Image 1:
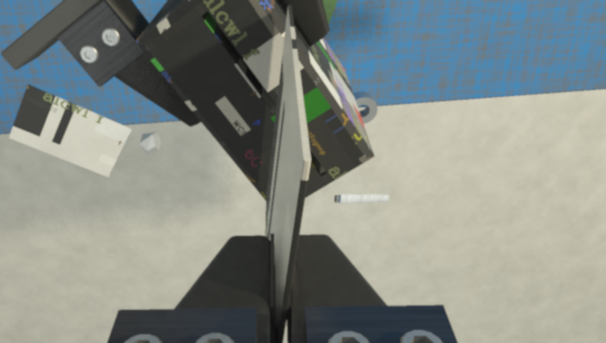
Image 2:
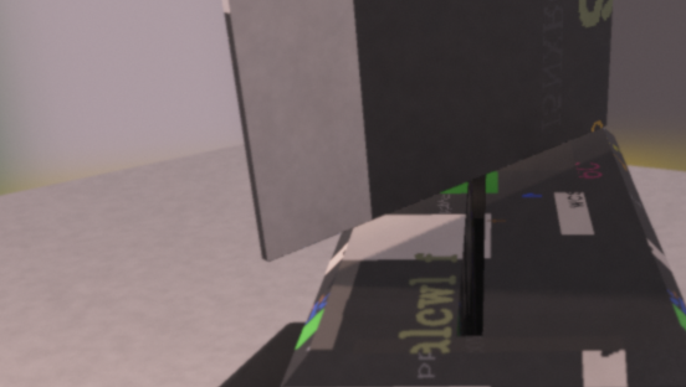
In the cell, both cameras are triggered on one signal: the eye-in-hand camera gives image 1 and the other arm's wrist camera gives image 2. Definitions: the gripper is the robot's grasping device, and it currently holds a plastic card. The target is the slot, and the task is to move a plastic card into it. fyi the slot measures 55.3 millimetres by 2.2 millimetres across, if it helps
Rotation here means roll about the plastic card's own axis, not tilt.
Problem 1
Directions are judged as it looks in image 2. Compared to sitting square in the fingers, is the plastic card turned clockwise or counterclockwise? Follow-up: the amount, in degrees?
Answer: 7 degrees clockwise

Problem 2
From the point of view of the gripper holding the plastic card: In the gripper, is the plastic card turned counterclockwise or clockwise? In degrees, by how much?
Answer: 7 degrees clockwise

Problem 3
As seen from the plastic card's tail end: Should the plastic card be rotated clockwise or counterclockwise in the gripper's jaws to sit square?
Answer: Counterclockwise
